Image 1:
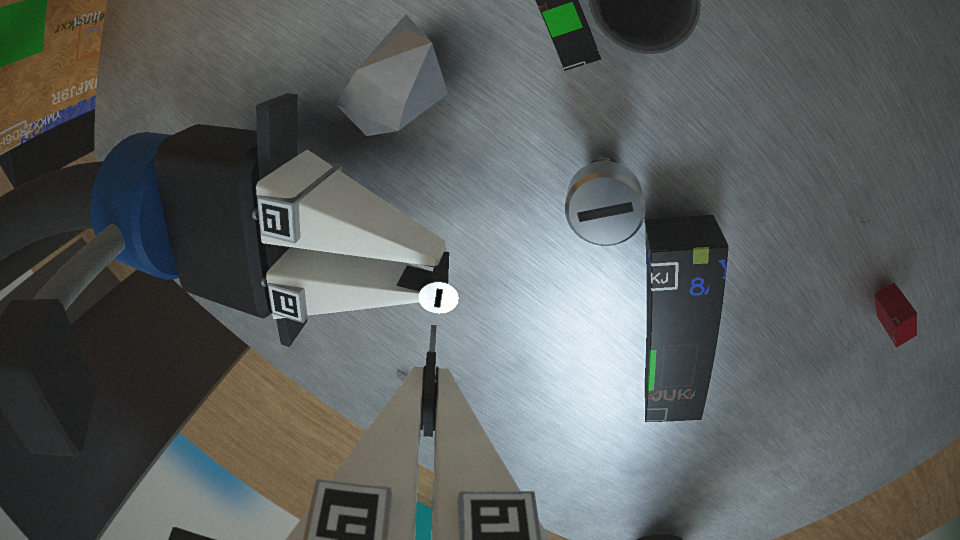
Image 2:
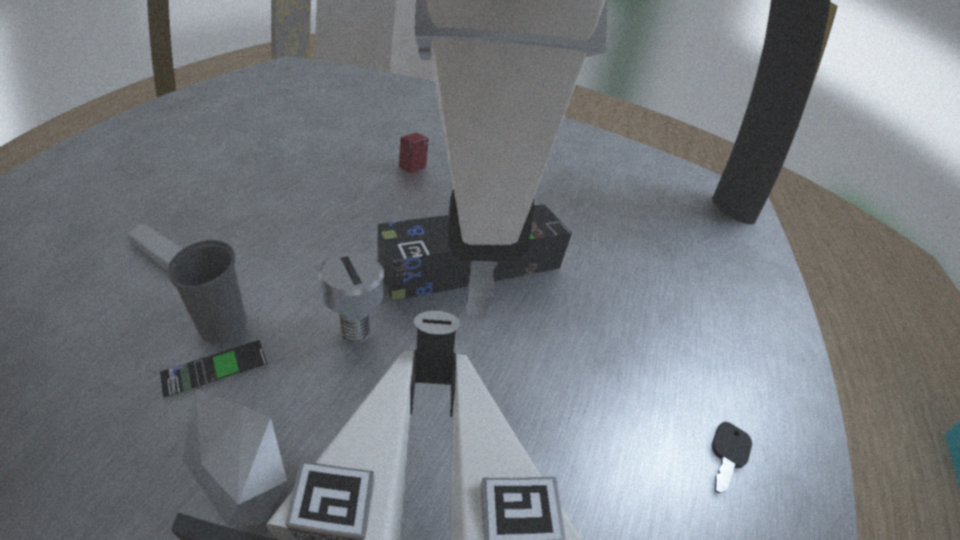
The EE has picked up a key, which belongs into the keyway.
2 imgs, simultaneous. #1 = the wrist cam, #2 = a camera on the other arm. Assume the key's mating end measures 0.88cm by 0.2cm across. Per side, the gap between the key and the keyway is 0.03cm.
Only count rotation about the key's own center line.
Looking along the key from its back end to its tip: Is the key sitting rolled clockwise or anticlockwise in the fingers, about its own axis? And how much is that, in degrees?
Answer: 1° anticlockwise
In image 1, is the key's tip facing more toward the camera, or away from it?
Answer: Away
